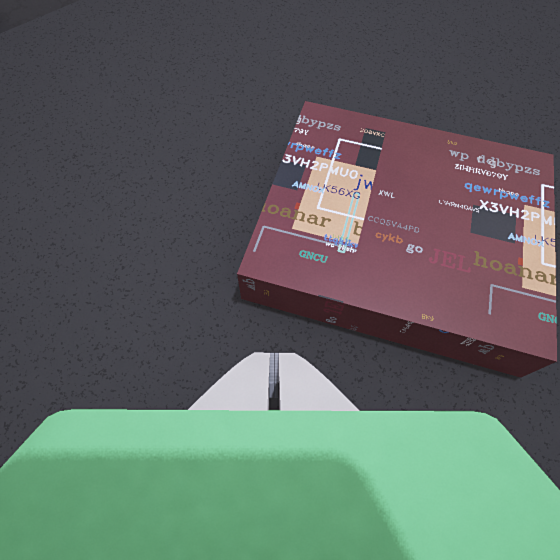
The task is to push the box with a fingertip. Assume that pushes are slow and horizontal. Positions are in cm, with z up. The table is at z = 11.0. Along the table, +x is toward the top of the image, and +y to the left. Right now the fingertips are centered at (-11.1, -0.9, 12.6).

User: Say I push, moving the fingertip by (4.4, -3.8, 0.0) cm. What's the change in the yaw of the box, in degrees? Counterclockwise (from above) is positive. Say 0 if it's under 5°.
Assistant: 0
